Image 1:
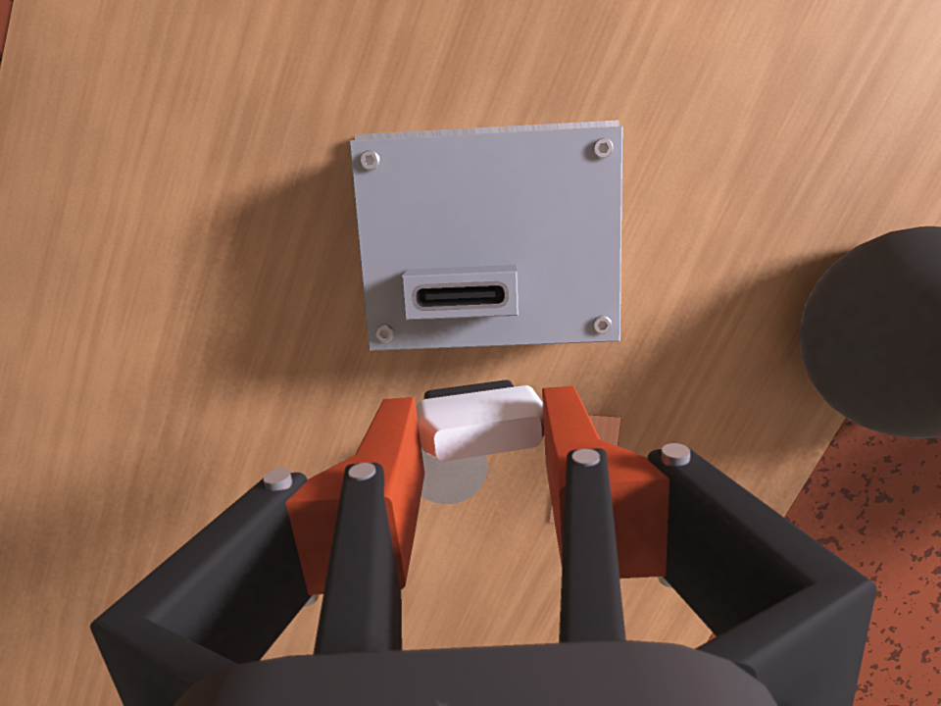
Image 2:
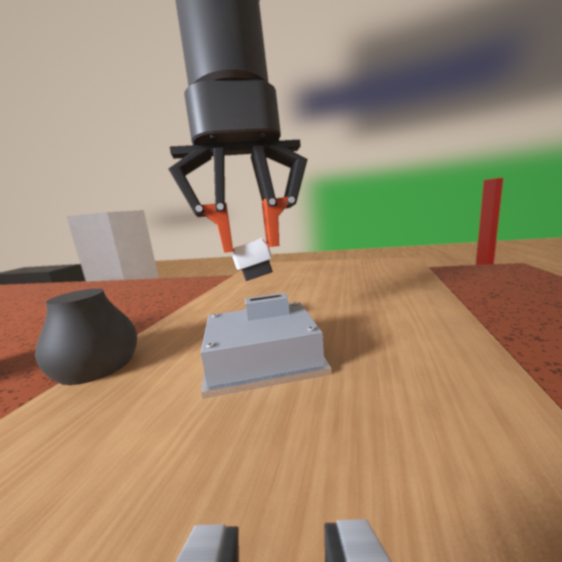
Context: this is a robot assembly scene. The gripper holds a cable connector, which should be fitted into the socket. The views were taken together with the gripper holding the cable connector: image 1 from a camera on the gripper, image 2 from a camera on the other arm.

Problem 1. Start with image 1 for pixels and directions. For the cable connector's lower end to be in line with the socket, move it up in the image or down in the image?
up
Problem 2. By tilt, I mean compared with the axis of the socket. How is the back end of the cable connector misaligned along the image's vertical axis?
Tilted down
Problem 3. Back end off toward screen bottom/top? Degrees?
Toward screen bottom, 2°
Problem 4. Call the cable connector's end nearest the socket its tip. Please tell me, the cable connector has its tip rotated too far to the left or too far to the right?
Too far to the left.
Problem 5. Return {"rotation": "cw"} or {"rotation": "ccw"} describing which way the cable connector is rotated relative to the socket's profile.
{"rotation": "ccw"}
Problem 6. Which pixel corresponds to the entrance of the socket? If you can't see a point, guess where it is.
(460, 296)
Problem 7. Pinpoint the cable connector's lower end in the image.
(468, 392)
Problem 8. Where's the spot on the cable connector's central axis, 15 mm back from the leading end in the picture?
(478, 415)
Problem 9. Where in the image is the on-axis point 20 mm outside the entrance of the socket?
(455, 310)
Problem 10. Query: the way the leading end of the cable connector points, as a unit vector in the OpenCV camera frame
[-0.16, -0.29, 0.94]
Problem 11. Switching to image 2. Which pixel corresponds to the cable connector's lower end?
(259, 276)
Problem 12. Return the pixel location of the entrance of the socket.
(266, 297)
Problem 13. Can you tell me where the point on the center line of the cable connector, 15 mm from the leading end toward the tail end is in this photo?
(253, 259)
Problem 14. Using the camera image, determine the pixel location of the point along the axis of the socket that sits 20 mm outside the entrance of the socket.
(263, 271)
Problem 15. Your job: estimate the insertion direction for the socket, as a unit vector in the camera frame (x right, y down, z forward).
[0.09, 0.96, 0.26]
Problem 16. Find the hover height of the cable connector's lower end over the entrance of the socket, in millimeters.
11.0 mm
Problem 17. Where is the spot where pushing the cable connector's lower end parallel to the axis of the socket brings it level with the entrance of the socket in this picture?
(260, 289)
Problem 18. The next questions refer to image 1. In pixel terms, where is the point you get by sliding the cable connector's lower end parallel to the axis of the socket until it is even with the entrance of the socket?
(470, 380)
